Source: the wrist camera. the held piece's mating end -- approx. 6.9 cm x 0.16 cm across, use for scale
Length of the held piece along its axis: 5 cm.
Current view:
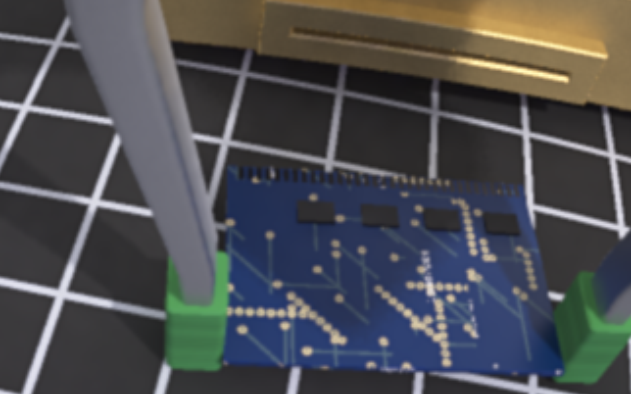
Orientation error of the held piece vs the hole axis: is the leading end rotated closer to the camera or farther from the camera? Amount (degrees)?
0°

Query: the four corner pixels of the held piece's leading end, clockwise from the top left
x=233, y=165, x=517, y=184, x=515, y=188, x=233, y=170

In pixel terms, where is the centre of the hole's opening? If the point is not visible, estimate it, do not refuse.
x=436, y=52

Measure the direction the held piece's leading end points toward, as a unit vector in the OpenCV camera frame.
[0.05, -0.83, 0.56]

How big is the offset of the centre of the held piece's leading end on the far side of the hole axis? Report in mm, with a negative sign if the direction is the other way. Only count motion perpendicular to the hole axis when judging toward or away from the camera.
10.1

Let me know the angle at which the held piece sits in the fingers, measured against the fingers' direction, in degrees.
90°

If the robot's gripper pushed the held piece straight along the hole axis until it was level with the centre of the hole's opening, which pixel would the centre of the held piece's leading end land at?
x=376, y=87

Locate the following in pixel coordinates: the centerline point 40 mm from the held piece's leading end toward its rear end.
x=397, y=327

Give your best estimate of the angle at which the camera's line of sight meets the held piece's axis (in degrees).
48°

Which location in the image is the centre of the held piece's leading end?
x=379, y=176

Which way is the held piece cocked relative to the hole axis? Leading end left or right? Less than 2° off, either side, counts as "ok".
Left

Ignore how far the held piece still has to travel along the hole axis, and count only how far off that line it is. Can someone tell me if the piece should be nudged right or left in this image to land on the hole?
It should be nudged right.

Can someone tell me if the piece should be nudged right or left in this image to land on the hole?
It should be nudged right.
